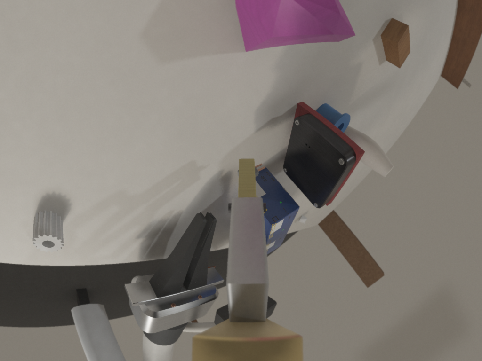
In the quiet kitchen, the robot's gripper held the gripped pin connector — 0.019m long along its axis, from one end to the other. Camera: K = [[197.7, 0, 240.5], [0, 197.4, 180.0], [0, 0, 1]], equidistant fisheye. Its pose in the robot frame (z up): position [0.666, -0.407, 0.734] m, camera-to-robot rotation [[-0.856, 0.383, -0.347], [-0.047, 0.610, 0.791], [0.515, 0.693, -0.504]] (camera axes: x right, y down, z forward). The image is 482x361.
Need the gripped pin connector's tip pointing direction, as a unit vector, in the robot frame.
[-1.00, -0.04, -0.01]
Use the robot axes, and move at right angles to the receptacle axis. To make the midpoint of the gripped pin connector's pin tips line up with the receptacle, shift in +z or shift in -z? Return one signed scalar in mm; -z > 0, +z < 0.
-0.3
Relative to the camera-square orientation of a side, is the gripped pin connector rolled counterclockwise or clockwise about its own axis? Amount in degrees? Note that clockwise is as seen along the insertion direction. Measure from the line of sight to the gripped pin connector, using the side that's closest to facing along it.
Hard to tell from this view: somewhere between 20° counterclockwise and 82° counterclockwise. A closer look or another angle would help.
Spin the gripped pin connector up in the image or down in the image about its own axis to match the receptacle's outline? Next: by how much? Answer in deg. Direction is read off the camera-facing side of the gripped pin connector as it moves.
Can't tell exactly from this view: somewhere between 39° up and 23° down. A closer look or another angle would help.
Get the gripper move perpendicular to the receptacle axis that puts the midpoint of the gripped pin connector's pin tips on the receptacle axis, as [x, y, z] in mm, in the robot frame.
[-0.1, 1.4, 0.3]
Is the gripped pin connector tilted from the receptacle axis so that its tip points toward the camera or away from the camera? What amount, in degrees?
Unclear from this view: probably between 11° toward and 33° away. A closer look or another angle would help.
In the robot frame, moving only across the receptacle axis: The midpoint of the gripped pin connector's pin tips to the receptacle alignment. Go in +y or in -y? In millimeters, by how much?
+y, 1.4 mm
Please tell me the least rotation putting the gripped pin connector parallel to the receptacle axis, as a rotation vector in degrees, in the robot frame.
[0, 1, 1]
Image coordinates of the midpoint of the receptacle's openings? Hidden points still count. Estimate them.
[307, 146]
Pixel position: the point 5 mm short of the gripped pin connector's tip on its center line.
[257, 168]
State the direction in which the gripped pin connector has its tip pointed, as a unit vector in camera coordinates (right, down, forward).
[0.85, -0.42, 0.32]
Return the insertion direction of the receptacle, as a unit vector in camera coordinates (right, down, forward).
[0.86, -0.42, 0.30]
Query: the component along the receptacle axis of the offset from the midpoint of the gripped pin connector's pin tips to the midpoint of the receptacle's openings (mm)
44.5 mm
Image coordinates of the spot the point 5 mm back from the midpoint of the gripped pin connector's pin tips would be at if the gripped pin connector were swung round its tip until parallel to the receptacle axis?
[257, 168]
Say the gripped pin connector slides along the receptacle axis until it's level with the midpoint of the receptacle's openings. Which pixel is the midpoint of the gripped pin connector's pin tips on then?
[307, 144]
